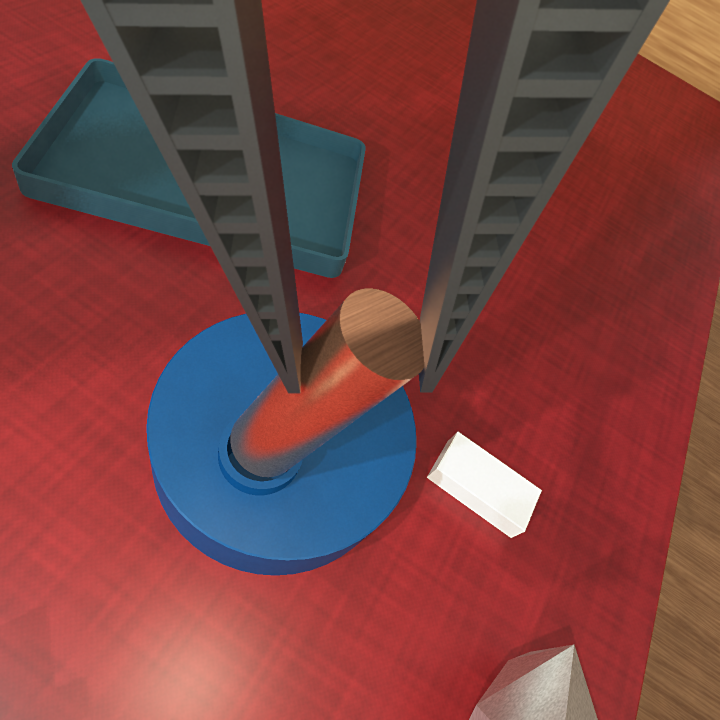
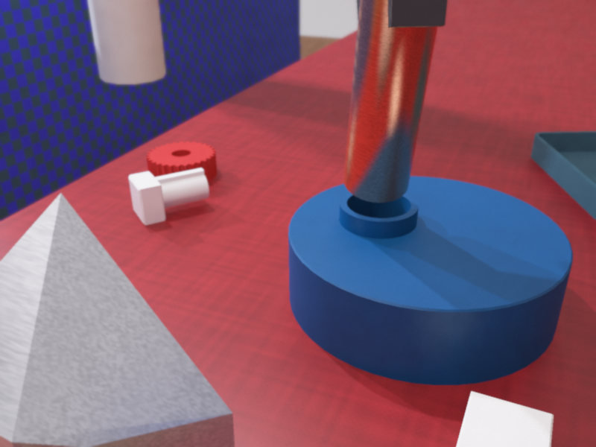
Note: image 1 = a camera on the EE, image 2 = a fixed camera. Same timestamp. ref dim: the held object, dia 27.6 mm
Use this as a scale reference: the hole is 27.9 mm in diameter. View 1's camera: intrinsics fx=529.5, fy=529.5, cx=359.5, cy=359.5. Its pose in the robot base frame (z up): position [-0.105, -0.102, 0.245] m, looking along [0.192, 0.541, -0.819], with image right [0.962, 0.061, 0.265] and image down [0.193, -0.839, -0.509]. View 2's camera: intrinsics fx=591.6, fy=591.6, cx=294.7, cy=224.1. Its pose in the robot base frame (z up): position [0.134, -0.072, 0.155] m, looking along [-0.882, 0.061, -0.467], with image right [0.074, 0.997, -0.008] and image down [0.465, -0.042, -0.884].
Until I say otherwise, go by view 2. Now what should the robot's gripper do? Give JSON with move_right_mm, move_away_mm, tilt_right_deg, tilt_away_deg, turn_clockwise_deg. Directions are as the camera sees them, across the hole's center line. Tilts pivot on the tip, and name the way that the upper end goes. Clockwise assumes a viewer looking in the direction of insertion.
{"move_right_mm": 1.8, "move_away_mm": 0.6, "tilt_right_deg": -3, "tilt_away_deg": 14, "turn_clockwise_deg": 0}
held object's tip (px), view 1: (265, 441)
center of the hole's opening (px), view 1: (262, 447)
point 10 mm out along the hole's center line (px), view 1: (265, 437)
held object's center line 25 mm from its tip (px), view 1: (291, 418)
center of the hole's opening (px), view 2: (378, 203)
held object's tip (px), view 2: (375, 181)
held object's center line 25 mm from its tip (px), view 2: (382, 132)
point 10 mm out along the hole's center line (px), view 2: (380, 182)
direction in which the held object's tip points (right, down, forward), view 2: [-0.02, 0.74, 0.67]
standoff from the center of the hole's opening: 10.6 mm
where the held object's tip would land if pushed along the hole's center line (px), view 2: (374, 204)
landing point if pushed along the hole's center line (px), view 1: (262, 452)

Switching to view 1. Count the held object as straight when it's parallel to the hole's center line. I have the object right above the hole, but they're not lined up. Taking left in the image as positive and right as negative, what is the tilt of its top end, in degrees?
-14°

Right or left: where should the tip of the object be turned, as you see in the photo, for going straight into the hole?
right

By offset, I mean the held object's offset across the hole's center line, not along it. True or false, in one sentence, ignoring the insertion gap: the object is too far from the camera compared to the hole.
False, it is not too far from the camera.
